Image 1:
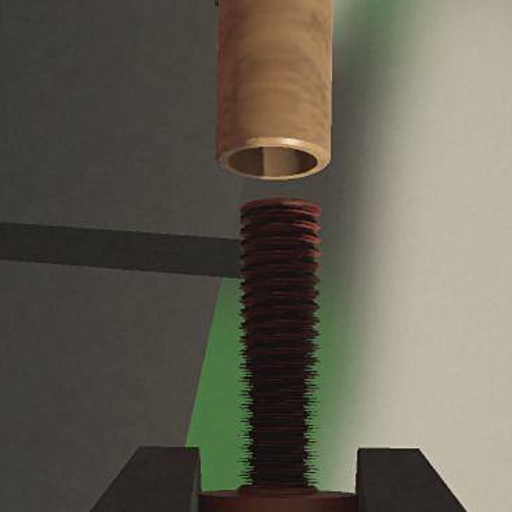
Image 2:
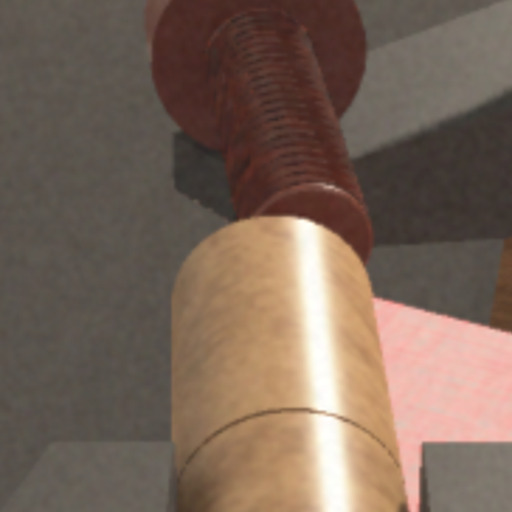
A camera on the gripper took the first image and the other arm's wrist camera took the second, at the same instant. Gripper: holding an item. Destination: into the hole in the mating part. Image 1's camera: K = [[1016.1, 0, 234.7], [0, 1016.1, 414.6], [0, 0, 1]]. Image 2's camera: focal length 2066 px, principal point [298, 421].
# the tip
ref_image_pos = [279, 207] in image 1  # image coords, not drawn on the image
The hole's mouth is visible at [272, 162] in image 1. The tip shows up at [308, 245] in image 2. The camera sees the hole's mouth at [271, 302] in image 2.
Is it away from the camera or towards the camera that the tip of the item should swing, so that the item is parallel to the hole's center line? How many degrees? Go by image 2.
1.1 degrees towards
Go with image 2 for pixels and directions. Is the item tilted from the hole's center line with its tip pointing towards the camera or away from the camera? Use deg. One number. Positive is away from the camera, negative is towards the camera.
1.1
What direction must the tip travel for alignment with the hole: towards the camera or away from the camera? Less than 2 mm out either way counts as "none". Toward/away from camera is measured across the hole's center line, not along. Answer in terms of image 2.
none
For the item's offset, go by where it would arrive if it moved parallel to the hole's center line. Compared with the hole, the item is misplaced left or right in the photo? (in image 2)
Right
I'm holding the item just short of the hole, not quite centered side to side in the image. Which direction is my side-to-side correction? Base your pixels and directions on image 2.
Leftward.
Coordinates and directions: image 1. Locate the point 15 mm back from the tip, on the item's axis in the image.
[278, 363]
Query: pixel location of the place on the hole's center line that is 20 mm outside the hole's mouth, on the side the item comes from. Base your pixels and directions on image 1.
[268, 363]
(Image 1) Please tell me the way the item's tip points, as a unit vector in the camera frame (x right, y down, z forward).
[0.01, -1.00, 0.02]
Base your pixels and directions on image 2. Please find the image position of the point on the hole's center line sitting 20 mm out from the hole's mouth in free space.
[257, 151]
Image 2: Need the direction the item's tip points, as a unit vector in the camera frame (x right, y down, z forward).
[0.12, 0.55, -0.83]
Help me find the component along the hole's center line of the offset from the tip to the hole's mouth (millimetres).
5.2
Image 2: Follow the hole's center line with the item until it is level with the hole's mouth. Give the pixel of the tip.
[314, 288]
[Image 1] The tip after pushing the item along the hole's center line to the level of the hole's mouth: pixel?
[281, 153]
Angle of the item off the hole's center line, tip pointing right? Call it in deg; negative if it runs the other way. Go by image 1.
-0.8
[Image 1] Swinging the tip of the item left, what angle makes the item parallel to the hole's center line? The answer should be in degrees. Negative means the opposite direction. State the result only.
-0.8
